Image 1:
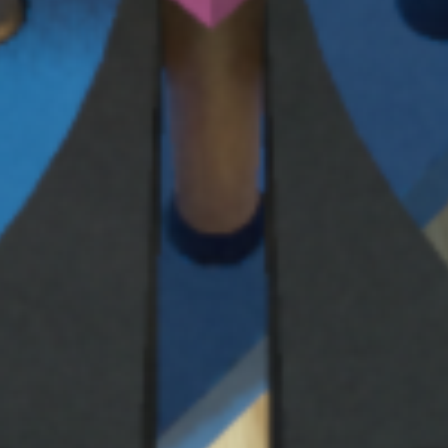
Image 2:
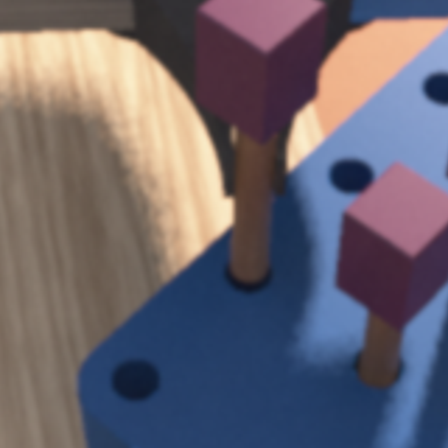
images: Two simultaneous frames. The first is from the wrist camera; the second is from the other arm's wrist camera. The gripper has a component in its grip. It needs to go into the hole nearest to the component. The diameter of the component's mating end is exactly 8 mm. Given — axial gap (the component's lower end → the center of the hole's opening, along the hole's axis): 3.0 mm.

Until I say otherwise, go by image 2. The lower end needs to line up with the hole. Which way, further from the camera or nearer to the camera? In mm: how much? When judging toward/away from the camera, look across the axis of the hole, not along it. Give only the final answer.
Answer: 0.9 mm further

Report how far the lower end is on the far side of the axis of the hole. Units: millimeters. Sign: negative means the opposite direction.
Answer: -0.9

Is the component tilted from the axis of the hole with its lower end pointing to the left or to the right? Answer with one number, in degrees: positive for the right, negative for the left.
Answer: -1

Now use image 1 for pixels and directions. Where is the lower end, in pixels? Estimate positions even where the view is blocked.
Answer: (216, 199)

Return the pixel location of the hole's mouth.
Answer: (216, 219)

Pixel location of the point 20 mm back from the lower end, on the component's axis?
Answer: (214, 111)

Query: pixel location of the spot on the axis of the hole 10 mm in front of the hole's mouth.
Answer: (216, 180)

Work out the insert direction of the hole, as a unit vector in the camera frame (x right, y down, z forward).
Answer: [0.00, 0.47, 0.88]

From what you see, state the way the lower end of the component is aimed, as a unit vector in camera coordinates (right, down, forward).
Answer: [0.01, 0.47, 0.88]

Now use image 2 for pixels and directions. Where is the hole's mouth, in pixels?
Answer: (249, 272)

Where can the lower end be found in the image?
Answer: (249, 268)

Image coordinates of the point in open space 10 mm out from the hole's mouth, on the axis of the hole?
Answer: (249, 245)

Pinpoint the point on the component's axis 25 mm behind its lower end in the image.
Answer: (252, 197)

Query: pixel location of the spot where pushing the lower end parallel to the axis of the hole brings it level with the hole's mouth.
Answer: (249, 276)

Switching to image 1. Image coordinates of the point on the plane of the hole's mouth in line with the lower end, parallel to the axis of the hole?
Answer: (216, 210)

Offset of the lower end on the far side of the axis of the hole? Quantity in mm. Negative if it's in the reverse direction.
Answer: 0.9
